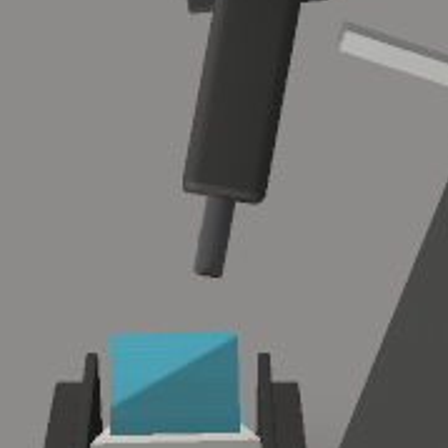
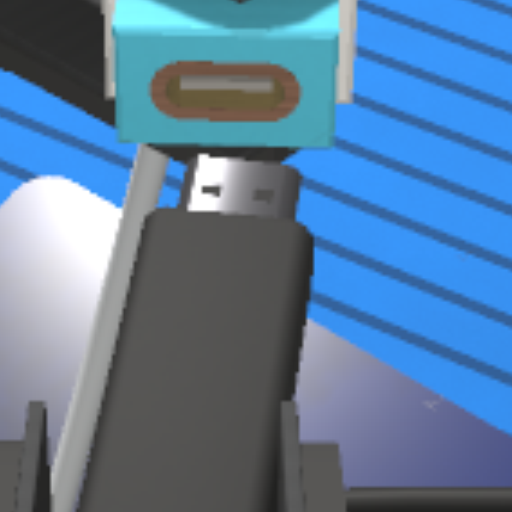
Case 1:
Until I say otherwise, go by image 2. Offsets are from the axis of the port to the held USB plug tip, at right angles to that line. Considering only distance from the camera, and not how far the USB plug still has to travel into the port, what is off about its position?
It is too far from the camera
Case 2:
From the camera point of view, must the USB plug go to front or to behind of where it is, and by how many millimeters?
To front, 3.0 mm
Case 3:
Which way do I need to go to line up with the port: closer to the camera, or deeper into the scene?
Closer to the camera.
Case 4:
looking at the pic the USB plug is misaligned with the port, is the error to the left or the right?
to the right
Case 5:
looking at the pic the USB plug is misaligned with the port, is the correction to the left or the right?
to the left
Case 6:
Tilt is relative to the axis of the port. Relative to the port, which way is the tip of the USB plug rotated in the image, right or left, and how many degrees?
Right, 6 degrees
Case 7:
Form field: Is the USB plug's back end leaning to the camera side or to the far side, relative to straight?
The back end leans 12° to the far side.
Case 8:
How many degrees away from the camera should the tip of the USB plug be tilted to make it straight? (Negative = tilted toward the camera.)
12°
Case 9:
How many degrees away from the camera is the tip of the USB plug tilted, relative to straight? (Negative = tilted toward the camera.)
-12°
